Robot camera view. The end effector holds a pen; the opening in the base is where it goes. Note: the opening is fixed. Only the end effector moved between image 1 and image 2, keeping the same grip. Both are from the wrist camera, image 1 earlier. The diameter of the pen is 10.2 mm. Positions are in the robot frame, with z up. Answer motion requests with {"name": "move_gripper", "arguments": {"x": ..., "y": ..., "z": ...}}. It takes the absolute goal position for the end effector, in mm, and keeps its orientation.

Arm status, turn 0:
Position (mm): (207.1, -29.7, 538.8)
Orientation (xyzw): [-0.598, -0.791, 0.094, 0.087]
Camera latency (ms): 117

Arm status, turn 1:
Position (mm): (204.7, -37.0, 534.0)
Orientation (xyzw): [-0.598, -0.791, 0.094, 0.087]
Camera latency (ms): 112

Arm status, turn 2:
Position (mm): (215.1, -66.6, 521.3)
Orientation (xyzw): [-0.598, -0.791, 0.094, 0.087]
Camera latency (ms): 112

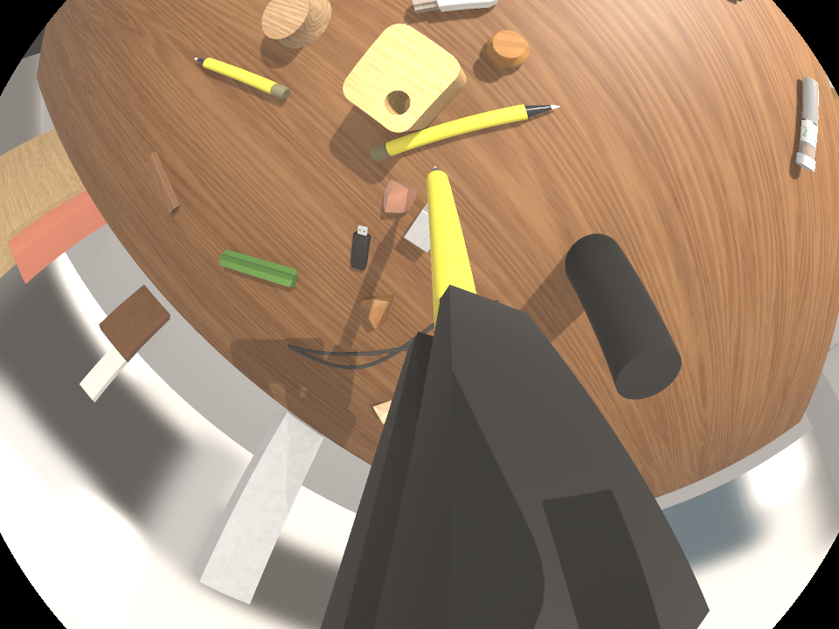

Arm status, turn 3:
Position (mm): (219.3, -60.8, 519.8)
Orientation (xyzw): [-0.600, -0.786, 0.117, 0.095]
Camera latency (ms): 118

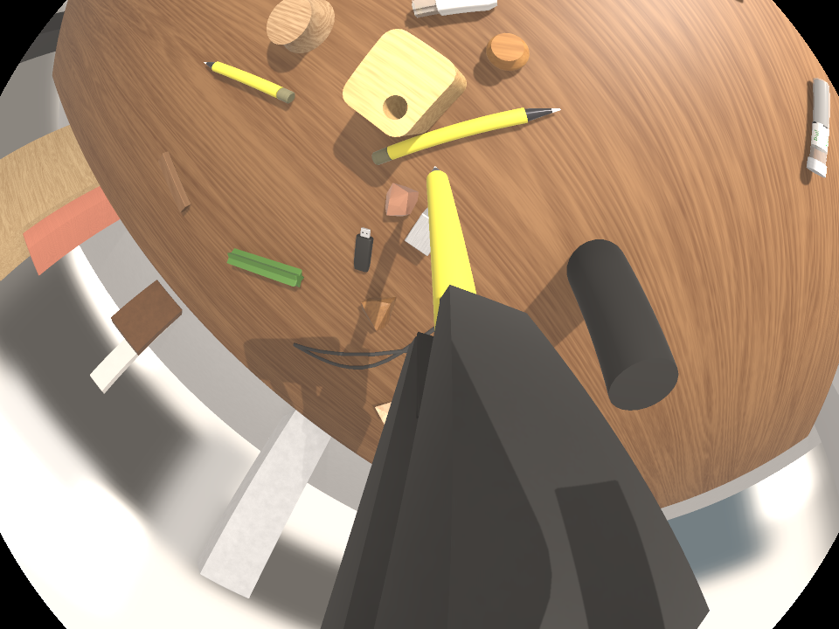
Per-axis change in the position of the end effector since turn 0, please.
(12.2, -31.1, -19.0)

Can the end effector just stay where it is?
{"name": "move_gripper", "arguments": {"x": 219.3, "y": -60.8, "z": 519.8}}

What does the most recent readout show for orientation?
[-0.600, -0.786, 0.117, 0.095]
